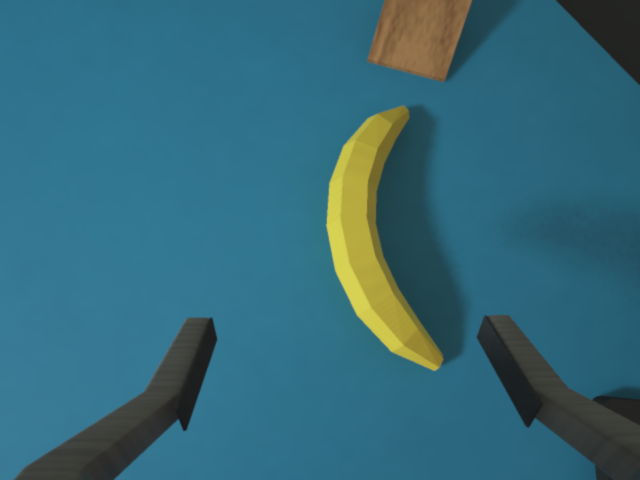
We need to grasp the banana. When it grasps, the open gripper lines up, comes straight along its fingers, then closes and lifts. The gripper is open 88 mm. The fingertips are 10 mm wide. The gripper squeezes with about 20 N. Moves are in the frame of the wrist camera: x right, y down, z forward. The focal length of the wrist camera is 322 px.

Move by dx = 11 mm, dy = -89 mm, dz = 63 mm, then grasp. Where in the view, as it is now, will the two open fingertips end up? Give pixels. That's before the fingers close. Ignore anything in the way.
(274, 127) and (441, 126)

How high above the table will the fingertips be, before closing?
54 mm

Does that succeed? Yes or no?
No
